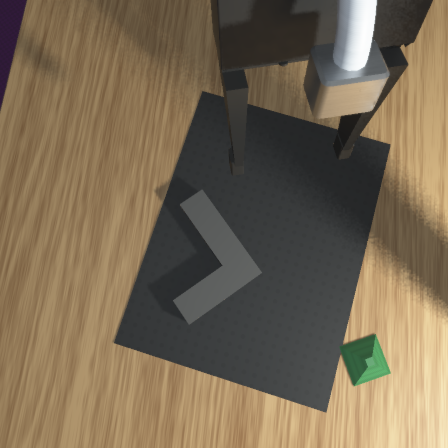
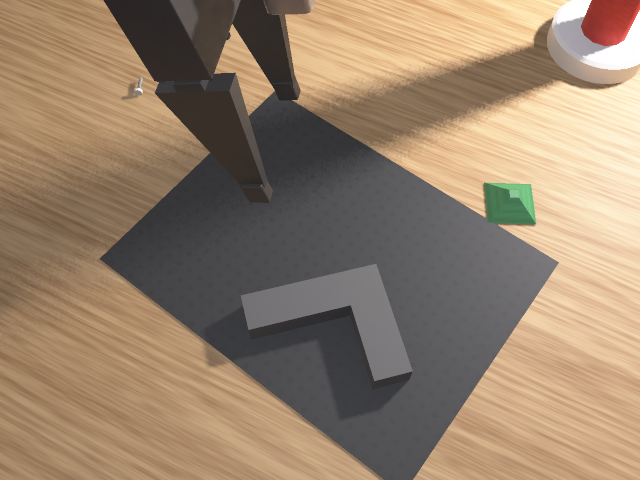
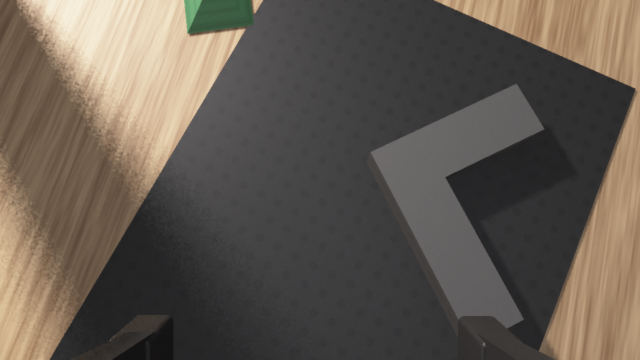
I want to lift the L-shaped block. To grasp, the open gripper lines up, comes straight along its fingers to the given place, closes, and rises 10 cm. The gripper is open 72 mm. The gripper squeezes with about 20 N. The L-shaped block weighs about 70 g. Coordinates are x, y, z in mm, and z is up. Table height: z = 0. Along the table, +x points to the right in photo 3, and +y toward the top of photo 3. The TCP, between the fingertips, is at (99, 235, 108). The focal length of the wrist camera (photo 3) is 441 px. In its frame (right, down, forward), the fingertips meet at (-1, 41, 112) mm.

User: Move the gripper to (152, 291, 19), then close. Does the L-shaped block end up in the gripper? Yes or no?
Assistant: No
